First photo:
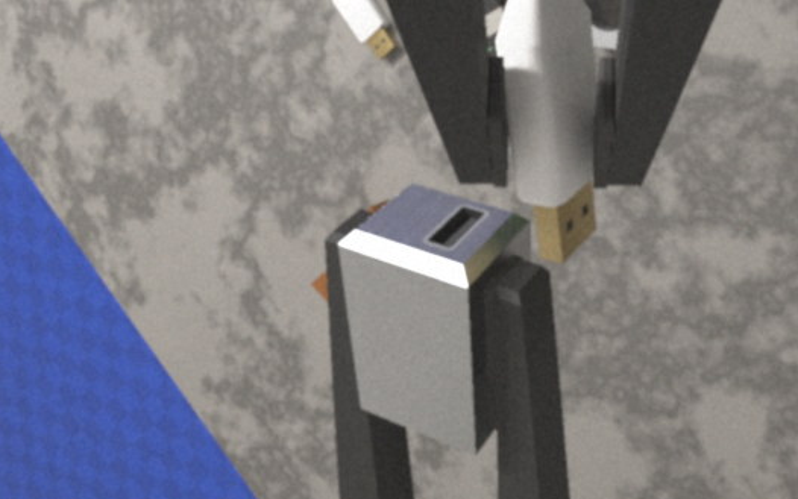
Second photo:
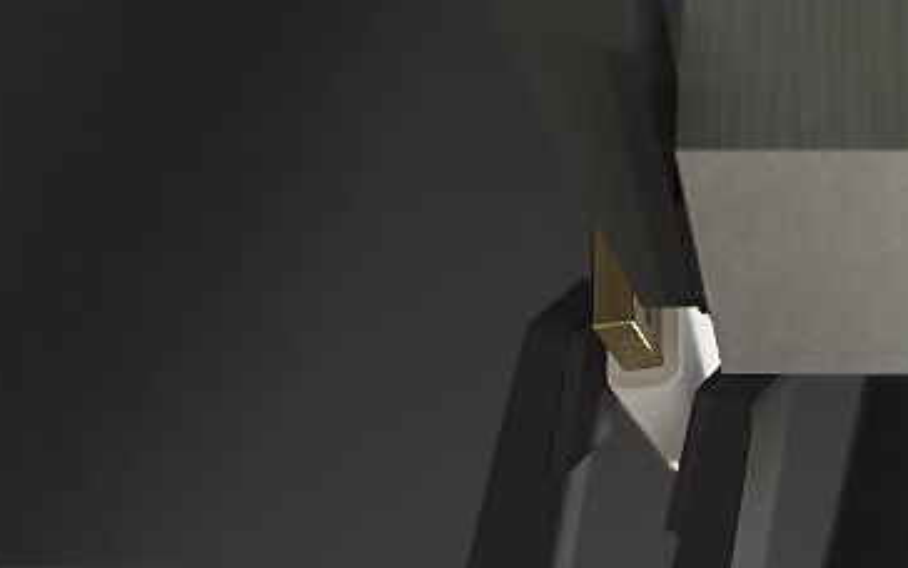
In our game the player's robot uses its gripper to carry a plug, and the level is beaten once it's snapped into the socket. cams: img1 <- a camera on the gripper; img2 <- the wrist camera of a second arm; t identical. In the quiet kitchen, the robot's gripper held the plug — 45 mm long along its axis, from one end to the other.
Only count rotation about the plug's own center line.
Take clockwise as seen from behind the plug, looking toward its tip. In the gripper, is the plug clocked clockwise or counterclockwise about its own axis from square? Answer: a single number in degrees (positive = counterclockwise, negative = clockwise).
-31

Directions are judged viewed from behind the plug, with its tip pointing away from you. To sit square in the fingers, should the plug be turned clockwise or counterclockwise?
Counterclockwise

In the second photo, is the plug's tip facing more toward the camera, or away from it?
Toward
